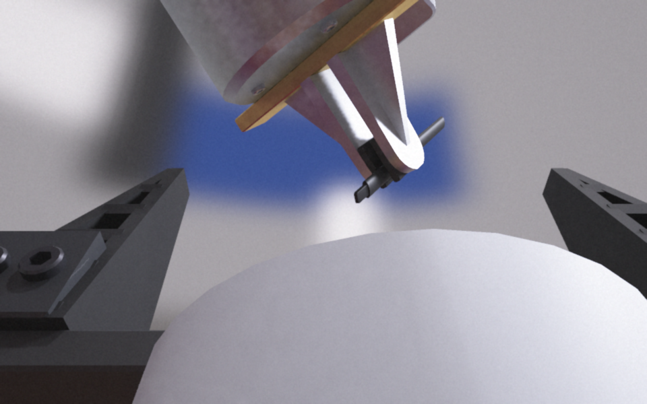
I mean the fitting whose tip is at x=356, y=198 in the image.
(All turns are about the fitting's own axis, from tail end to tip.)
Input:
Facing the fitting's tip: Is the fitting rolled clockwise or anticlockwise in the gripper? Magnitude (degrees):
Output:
25° clockwise
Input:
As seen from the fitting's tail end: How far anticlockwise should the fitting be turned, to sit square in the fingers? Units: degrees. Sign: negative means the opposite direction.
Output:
-25
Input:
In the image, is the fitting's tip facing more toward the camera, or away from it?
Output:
Toward
